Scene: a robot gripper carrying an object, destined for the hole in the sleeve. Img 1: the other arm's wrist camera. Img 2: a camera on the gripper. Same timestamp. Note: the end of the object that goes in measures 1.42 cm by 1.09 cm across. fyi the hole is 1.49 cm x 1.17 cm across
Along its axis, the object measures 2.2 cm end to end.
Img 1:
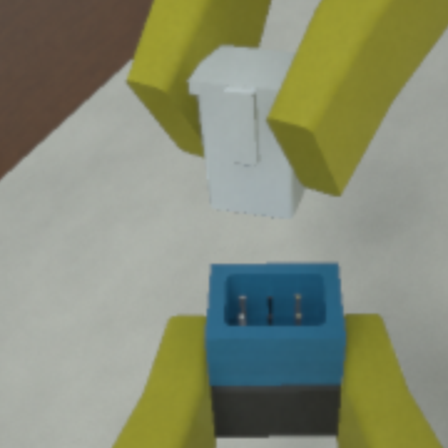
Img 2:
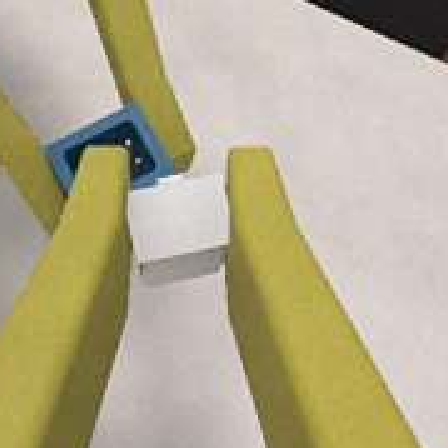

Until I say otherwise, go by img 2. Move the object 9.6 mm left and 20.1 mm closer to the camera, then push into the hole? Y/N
No. That move goes the wrong way. Twist the object 16° counterclockwise, as seen from its back end. Shift the object 9.6 mm left and 20.1 mm farther from the camera. Then slide it straight in.
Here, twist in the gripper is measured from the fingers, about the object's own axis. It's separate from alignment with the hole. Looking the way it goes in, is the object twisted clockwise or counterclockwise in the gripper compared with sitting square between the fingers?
It's twisted counterclockwise in the gripper.
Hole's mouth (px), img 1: (275, 299)
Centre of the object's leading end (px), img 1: (259, 196)
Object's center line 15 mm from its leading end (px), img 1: (254, 112)
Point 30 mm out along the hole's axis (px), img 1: (273, 114)
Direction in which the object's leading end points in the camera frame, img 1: [0.03, 0.68, 0.73]
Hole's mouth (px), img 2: (109, 160)
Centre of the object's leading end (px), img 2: (176, 251)
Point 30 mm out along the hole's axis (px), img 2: (94, 95)
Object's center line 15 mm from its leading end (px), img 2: (178, 229)
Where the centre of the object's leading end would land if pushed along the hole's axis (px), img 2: (176, 255)
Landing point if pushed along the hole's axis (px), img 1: (259, 210)
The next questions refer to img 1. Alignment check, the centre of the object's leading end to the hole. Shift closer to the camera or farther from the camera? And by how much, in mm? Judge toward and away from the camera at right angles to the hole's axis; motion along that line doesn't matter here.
22.2 mm closer
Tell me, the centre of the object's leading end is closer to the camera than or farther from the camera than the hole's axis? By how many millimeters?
22.2 mm farther
